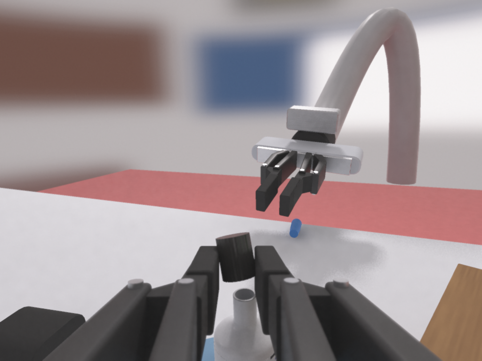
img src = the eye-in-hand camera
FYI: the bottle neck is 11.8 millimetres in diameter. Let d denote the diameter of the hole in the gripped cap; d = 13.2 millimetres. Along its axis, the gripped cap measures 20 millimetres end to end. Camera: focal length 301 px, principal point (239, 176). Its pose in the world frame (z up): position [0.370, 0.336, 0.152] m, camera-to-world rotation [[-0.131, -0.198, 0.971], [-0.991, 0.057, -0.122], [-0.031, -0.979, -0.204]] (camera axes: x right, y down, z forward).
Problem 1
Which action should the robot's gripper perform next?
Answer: Swing the gripped cap's top 8 degrees right and 17 degrees towards the camera, pivoting on its bottom. Move the gripped cap 2 mm right and 3 mm away from the camera. Then guide it straight on.
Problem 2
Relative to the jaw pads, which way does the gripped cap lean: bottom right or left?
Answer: right
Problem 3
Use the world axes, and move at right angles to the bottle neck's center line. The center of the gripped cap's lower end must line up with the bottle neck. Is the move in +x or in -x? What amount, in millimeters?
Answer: 2 mm +x
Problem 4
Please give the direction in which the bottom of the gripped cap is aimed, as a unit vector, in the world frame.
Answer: [-0.31, -0.11, -0.94]
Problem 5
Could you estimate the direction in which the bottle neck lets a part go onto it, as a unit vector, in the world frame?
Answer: [0.00, 0.00, -1.00]
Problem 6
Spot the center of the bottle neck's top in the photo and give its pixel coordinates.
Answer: (244, 294)
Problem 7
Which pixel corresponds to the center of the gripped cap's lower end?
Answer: (239, 277)
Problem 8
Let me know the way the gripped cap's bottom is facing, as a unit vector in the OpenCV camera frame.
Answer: [0.18, 0.98, -0.10]
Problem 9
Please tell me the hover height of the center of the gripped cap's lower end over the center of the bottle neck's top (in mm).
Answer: 11
